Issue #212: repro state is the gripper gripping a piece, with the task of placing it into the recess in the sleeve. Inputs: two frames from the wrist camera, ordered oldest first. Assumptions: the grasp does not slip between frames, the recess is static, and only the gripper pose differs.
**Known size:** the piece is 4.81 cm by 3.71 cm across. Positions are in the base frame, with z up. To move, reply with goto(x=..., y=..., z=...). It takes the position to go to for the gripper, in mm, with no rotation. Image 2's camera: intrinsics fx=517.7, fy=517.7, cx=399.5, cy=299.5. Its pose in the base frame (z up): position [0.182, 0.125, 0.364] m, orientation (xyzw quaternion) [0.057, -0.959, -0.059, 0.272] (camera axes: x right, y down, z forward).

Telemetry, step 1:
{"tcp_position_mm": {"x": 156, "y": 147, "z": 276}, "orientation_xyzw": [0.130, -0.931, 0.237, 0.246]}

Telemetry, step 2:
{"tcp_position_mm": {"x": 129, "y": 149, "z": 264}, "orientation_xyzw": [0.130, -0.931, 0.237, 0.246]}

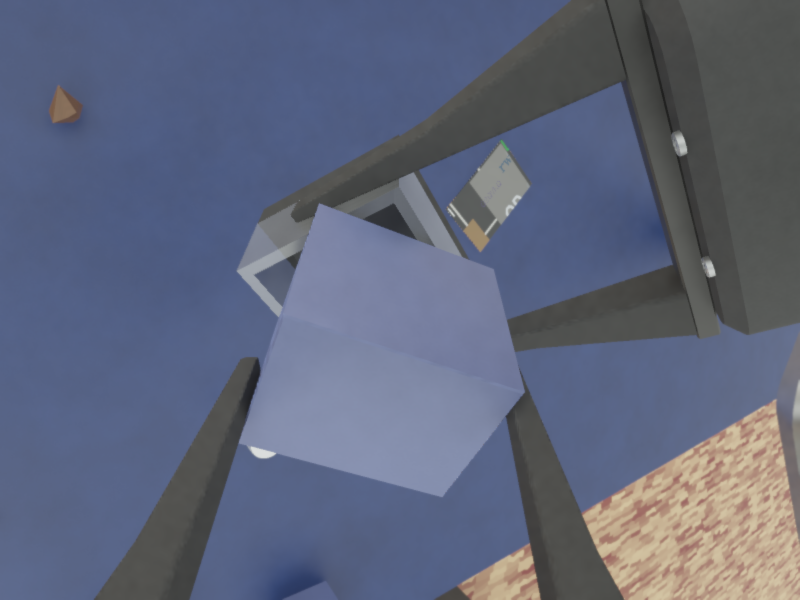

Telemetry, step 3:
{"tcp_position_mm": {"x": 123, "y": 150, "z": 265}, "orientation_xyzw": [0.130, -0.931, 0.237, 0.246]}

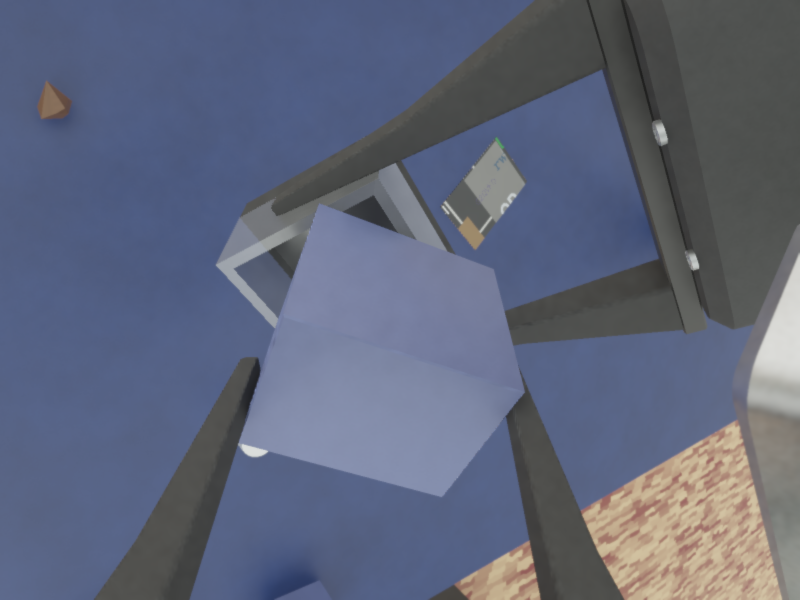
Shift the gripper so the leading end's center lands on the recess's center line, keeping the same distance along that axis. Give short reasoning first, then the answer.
Now at {"x": 123, "y": 150, "z": 265}
Move by {"x": 4, "y": 6, "z": -6}
x: 123 + 4 = 127
y: 150 + 6 = 156
z: 265 - 6 = 259
=> goto(x=127, y=156, z=259)

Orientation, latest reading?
[0.130, -0.931, 0.237, 0.246]
